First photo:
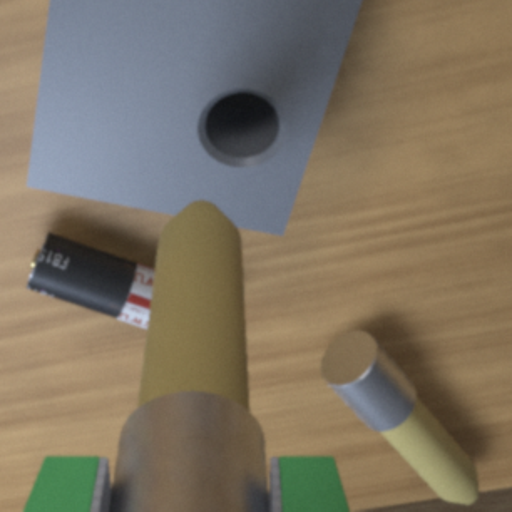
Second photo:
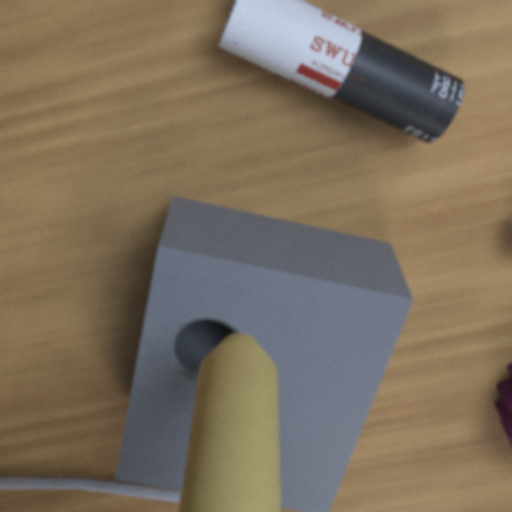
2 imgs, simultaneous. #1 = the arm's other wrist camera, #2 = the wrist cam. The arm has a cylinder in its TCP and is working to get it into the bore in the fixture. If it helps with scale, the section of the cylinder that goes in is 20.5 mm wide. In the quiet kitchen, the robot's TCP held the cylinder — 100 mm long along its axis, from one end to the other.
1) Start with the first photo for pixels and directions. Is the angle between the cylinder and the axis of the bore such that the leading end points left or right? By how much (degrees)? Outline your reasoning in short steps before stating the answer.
Leading end at (201, 216)
50 mm back along its center line: (195, 358)
If it were straight, that would be at (193, 363)
The difference has a component of 2.6 px right
At about 5.04 px/mm, that's 2.6 / 5.04 = 0.5 mm
Its tail end leans asin(0.5 / 50) = 1° that way, so its leading end points left
Answer: Left, 1°

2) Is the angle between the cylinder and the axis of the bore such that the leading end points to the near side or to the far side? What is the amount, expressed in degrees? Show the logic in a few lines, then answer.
Leading end at (201, 216)
50 mm back along its center line: (195, 358)
If it were straight, that would be at (193, 363)
The difference has a component of 4.9 px to the near side
At about 3.67 px/mm, that's 4.9 / 3.67 = 1.3 mm
Its tail end leans asin(1.3 / 50) = 1° that way, so its leading end points to the far side
Answer: Far side, 1°

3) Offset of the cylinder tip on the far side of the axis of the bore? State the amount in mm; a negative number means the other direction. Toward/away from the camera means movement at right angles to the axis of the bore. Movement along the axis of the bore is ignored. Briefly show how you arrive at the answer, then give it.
The first photo: leading end at (201, 216), bore at (242, 129)
The second photo: leading end at (239, 348), bore at (206, 351)
Let g be the gap along the axis, d the offset away from the first photo's camera, and s the offset to the right in the first photo
s ≈ -10.7 mm
In the first photo it looks 22.4 mm out along the axis: 0.48 g + 0.88 d + 0.05 s = 22.4
In the second photo it looks -1.9 mm out along the axis: 0.58 g - 0.81 d + 0.1 s = -1.9
Solving: g = 19.8 mm, d = 15.2 mm
Answer: 15.2
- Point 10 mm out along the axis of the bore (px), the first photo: (243, 147)
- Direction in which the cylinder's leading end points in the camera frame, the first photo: [-0.01, -0.44, 0.90]
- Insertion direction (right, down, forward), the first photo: [0.00, -0.46, 0.89]
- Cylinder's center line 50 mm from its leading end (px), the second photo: (231, 491)
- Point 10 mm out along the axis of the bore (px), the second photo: (204, 371)
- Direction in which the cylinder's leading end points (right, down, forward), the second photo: [0.01, -0.48, 0.88]
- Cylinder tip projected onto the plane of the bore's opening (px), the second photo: (241, 309)
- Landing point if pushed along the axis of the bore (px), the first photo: (203, 175)

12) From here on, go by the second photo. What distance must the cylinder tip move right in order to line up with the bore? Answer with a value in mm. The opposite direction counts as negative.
-9.5

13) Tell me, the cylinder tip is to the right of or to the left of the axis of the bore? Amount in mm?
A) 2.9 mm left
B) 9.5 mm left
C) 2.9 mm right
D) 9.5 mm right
D
